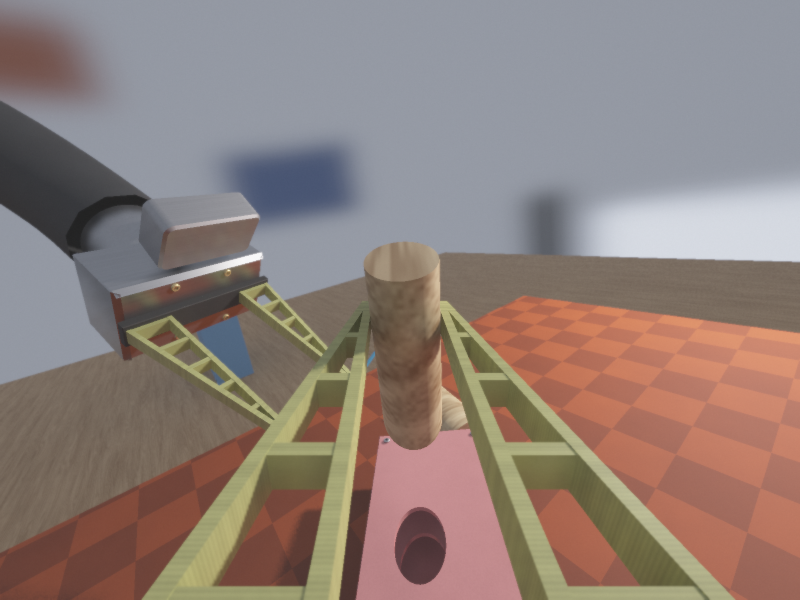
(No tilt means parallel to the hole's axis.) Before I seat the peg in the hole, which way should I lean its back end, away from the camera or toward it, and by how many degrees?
Away from the camera, by 11 degrees.
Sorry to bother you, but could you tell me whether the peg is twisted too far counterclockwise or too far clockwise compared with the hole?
Counterclockwise
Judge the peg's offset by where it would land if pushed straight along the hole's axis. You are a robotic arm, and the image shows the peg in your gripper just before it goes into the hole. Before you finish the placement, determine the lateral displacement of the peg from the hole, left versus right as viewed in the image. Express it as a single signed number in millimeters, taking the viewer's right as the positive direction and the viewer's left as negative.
+6 mm
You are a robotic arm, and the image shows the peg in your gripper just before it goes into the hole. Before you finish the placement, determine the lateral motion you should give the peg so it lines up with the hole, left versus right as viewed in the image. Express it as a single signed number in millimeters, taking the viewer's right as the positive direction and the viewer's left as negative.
-6 mm
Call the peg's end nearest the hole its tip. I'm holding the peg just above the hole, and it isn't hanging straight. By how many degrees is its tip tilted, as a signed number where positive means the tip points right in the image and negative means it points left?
-3°
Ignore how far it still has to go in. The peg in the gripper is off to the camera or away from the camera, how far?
To the camera, 1 mm.
